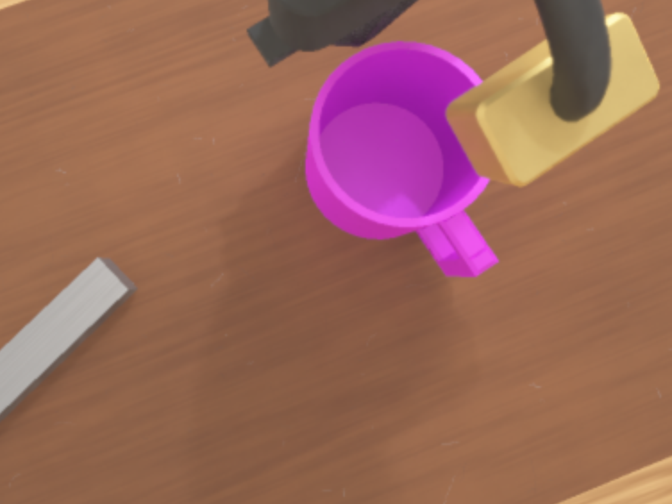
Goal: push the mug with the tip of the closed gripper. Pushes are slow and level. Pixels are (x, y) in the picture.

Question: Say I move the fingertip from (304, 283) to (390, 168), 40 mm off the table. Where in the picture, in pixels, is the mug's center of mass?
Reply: (393, 165)

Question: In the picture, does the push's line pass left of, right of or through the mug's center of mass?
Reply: Through it

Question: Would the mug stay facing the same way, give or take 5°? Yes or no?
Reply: Yes
